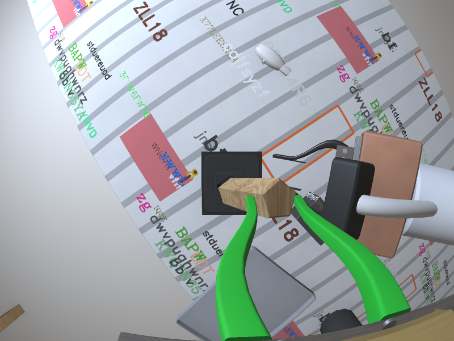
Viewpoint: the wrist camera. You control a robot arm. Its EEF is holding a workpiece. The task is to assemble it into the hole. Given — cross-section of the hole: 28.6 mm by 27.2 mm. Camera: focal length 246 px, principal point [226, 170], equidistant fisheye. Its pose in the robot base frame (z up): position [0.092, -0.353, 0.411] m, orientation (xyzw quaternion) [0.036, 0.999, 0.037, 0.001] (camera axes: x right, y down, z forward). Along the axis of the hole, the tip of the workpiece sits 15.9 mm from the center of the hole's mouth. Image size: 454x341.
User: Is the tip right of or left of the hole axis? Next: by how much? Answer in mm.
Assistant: 0.0 mm
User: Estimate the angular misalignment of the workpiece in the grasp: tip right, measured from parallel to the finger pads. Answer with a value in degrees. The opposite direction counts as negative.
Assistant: -17
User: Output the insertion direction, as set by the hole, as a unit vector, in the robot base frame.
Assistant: [0.00, 0.00, -1.00]
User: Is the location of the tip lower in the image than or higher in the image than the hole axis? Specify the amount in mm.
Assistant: Higher, 0.1 mm
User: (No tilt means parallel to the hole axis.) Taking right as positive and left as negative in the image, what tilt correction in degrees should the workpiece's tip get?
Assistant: 17°
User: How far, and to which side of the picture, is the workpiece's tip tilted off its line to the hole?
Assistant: 17° to the left
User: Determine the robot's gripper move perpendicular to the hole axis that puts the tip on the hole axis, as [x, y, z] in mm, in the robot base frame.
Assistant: [0.0, 0.1, 0.0]
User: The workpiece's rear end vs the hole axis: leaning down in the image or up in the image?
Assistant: Up
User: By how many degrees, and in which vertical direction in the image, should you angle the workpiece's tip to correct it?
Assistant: 6° up
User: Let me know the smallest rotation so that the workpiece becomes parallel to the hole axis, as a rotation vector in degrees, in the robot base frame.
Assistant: [-5, 18, 0]
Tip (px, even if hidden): [230, 191]
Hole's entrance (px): [230, 189]
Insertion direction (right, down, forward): [0.00, -0.07, 1.00]
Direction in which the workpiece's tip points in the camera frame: [-0.29, 0.03, 0.96]
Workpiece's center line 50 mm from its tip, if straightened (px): [231, 201]
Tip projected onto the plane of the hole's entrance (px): [230, 189]
